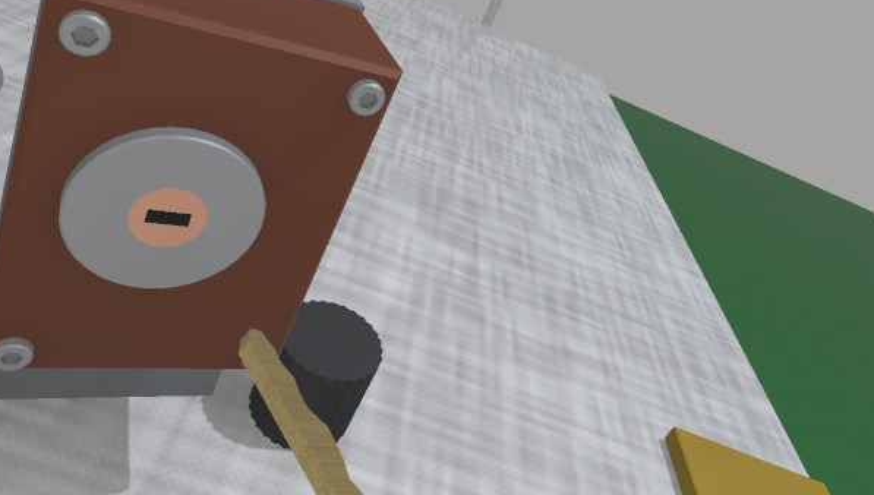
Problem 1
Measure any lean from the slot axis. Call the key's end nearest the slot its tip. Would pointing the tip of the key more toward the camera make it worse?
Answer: Yes
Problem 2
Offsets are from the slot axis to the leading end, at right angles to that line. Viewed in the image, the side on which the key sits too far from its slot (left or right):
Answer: Right
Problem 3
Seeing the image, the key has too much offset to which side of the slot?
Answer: The right
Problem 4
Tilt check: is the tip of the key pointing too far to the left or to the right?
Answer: left
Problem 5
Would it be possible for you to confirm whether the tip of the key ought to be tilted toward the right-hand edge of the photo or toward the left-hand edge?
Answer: It ought to be tilted toward the right-hand edge.
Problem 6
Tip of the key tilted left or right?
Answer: Left
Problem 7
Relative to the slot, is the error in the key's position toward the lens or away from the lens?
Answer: Toward the lens
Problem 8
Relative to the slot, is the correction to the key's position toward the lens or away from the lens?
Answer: Away from the lens
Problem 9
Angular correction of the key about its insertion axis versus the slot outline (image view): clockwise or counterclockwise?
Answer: counterclockwise
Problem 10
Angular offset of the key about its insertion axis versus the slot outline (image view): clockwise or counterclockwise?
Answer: clockwise
